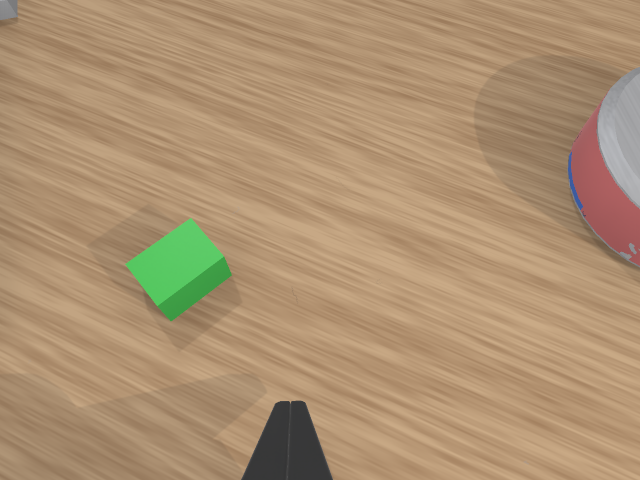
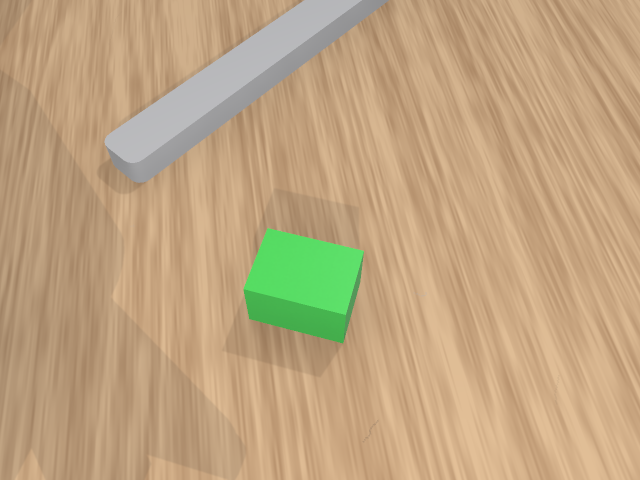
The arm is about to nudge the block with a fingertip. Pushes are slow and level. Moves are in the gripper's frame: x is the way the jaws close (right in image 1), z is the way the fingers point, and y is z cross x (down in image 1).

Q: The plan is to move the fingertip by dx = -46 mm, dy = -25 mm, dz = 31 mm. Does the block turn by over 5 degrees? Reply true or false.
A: true

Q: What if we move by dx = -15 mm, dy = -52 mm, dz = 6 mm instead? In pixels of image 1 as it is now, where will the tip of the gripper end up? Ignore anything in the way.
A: (230, 255)

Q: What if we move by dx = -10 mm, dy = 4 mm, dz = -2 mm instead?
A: (260, 419)
